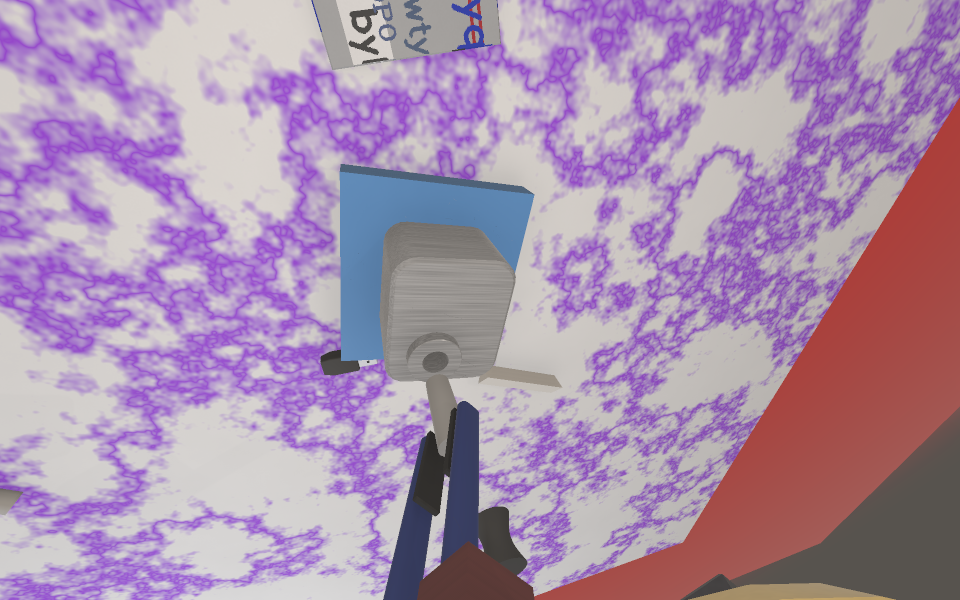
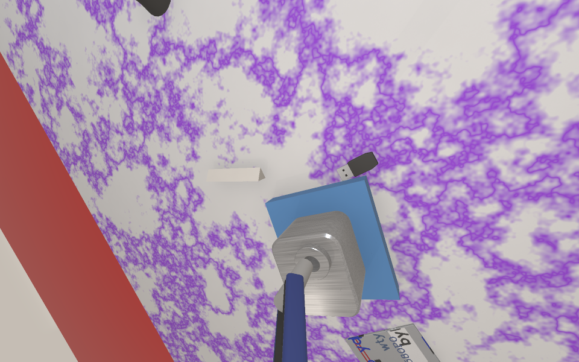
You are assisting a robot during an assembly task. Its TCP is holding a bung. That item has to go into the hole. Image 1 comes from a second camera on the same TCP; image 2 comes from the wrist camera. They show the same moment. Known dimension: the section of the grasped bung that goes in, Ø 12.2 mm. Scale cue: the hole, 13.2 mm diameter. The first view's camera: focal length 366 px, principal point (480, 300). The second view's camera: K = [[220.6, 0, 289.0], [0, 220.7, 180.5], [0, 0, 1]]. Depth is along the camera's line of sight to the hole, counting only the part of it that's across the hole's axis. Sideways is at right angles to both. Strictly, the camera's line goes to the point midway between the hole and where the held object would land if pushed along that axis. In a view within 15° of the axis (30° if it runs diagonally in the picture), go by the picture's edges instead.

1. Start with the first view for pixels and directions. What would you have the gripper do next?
Move the bung 1.9 mm right and 4.5 mm closer to the camera. Then guide it straight in.
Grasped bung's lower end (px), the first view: (437, 383)
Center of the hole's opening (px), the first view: (435, 362)
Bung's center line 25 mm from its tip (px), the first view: (448, 424)
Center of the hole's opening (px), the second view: (311, 264)
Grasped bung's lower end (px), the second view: (305, 265)
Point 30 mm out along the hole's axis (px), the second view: (296, 292)
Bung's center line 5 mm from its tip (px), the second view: (303, 270)
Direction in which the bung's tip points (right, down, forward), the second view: [0.39, -0.25, 0.89]
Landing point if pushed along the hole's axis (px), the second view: (309, 258)
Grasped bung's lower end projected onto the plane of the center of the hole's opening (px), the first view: (433, 369)
